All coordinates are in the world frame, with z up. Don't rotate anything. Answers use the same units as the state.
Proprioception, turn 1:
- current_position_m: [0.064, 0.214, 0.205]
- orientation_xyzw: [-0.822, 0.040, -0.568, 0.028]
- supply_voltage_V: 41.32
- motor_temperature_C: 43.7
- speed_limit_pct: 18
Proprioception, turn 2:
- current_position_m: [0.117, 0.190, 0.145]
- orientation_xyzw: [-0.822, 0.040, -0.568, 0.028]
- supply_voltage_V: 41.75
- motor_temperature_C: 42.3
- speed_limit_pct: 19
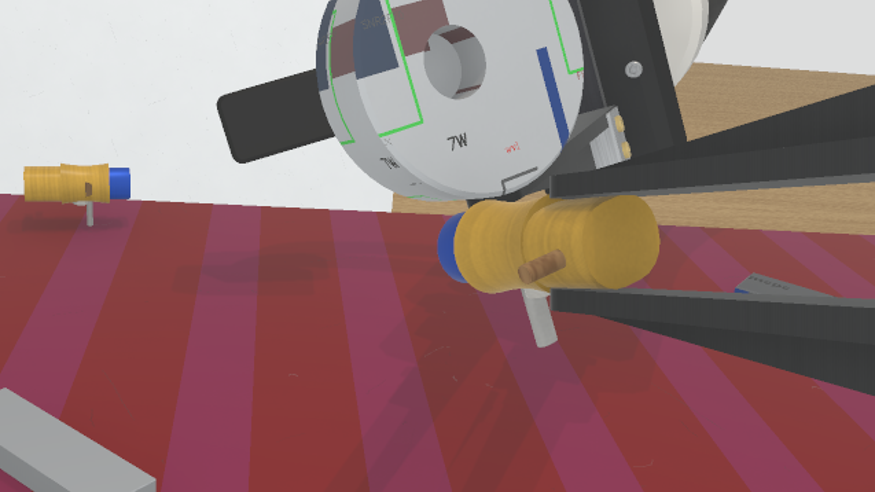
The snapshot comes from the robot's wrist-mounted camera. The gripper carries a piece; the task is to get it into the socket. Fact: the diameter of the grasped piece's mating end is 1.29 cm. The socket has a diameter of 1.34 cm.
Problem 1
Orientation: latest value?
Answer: [-0.822, 0.040, -0.568, 0.028]
